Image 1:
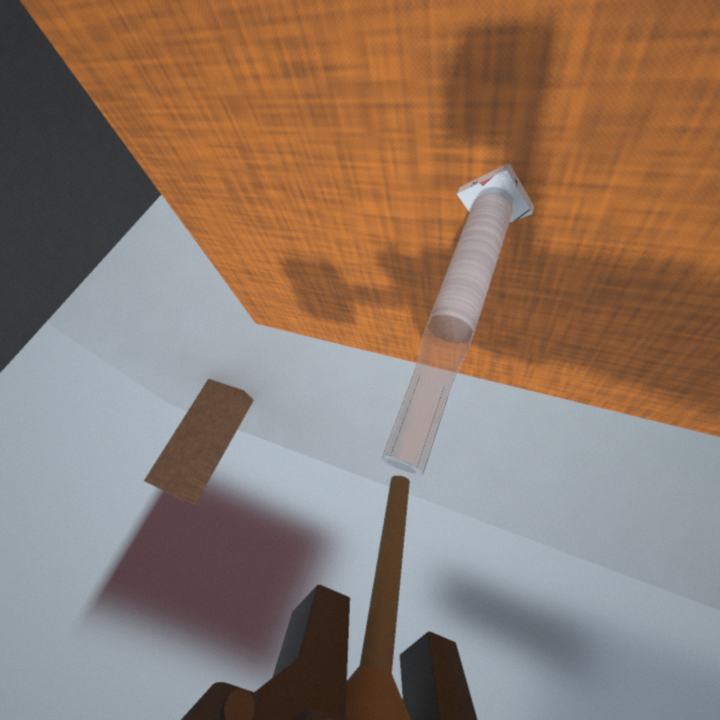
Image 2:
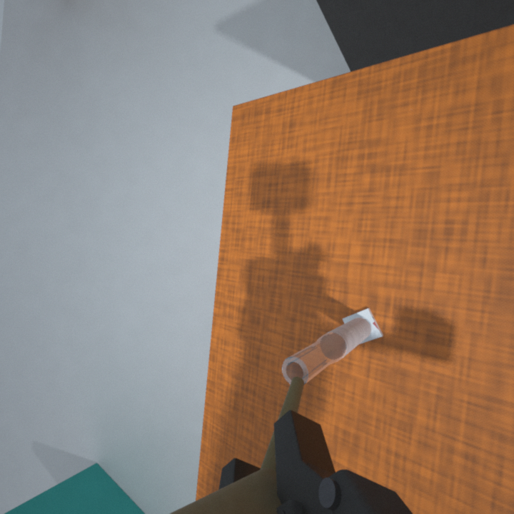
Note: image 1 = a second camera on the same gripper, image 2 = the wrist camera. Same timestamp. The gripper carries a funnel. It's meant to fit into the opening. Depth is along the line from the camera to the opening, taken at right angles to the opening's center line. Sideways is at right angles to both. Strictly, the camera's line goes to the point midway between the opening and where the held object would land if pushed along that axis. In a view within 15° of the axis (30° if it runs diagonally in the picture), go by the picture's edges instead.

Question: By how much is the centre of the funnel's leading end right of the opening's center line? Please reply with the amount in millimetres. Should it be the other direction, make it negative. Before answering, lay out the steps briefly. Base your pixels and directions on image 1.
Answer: Tip at (400, 480), opening at (401, 466)
Gap along the axis ≈ 4.8 mm
Pushed straight in, it lands at (405, 464)
Its miss has a component of 2.9 px right
Scale that way ≈ 3.43 px/mm
Offset = 2.9 / 3.43 = 0.8 mm
Answer: 0.8

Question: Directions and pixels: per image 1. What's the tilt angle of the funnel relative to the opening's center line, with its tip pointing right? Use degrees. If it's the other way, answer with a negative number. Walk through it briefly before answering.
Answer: Tip at (400, 480)
50 mm back along its center line: (370, 711)
If it were straight, that would be at (329, 685)
The difference has a component of 43.7 px right
At about 4.87 px/mm, that's 43.7 / 4.87 = 9.0 mm
Its rear end leans asin(9.0 / 50) = 10° that way, so its tip points left
Answer: -10

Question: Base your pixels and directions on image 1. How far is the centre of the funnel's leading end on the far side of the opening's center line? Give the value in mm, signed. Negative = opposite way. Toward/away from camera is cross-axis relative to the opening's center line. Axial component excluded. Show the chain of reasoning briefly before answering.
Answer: Image 1: tip at (400, 480), opening at (401, 466)
Image 2: tip at (297, 382), opening at (294, 371)
Let g be the gap along the axis, d the offset away from image 1's camera, and s the offset to the right in image 1
s ≈ 0.8 mm
In image 1 it looks 3.7 mm out along the axis: 0.98 g + 0.21 d = 3.7
In image 2 it looks 4.2 mm across the axis (down is positive): -0.83 d + 0.56 s = 4.2
Solving: g = 4.7 mm, d = -4.5 mm
Answer: -4.5

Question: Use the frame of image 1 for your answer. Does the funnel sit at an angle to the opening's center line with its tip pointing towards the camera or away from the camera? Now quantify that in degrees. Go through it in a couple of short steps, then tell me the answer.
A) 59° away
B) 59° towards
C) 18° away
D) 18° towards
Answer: If it were straight, the funnel would be seen about 79° from end-on
It's seen about 61° from end-on
Its rear end leans 79 - 61 = 18° towards the camera, so its tip points away from the camera
Answer: C
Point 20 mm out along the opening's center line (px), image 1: (378, 534)
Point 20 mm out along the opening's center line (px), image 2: (271, 387)
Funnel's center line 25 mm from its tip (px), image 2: (284, 427)
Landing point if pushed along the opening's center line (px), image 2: (302, 378)

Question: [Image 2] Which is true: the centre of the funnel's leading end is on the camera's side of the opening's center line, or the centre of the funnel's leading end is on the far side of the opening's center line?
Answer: Camera's side

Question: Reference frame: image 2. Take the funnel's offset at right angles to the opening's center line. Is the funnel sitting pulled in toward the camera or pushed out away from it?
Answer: Pulled in toward the camera, 1.7 mm.

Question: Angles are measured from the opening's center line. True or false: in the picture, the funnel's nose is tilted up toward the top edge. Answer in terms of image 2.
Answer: True

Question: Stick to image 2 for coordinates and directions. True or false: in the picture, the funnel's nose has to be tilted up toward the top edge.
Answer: False
